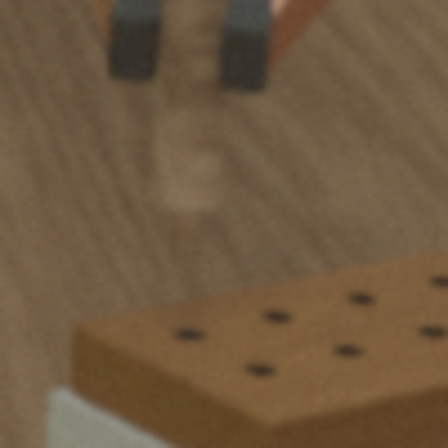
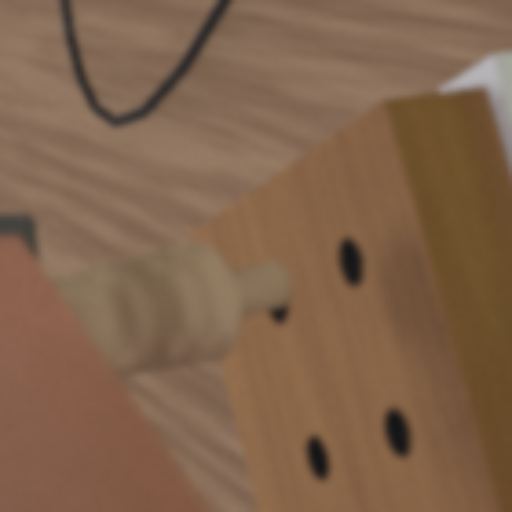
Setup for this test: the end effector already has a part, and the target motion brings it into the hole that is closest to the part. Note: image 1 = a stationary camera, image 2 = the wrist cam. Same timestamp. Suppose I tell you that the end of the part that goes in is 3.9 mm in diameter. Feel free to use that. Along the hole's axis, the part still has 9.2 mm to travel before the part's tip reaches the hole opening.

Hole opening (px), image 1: (189, 335)
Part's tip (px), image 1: (183, 259)
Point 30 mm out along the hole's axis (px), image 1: (203, 118)
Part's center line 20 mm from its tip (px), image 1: (188, 109)
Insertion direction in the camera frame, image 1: [-0.07, 0.96, 0.27]
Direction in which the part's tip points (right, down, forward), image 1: [-0.04, 0.99, 0.14]
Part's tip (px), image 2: (278, 283)
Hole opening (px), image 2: (351, 262)
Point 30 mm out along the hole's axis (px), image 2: (22, 319)
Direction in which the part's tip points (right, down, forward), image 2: [0.89, -0.17, 0.43]
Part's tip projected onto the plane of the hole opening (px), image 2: (377, 266)
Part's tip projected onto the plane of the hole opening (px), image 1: (179, 324)
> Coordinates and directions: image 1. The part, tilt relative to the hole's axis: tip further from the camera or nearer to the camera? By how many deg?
8 degrees nearer
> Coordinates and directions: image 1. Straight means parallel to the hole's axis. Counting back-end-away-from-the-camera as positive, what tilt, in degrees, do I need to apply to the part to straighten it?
-8 degrees
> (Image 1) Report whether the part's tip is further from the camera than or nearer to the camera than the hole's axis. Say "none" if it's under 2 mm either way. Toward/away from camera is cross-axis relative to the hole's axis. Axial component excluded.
Further
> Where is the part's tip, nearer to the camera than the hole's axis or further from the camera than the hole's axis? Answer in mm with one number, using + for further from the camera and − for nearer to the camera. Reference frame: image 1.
3.9
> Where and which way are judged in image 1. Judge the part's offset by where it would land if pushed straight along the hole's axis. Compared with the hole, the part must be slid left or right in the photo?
Right
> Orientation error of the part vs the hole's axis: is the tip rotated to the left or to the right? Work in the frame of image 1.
Right
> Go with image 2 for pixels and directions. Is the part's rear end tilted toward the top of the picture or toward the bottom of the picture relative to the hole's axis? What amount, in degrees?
2 degrees down
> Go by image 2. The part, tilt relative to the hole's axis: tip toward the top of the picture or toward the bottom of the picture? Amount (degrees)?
2 degrees up
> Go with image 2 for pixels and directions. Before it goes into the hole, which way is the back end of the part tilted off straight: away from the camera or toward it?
The back end is tilted 8° toward the camera.
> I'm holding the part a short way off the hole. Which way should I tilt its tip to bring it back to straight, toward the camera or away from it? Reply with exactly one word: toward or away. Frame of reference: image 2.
toward
